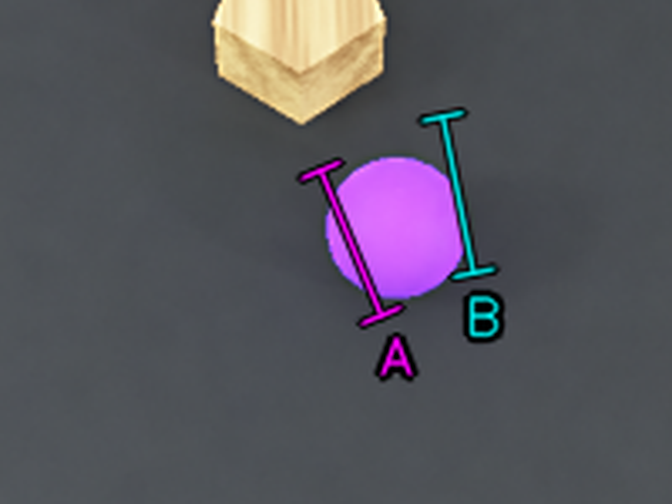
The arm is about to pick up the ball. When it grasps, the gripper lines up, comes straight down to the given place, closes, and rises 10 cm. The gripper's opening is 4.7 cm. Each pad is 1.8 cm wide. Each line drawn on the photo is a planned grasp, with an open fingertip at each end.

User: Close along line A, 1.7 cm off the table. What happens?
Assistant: It's held firmly, and lifts cleanly.
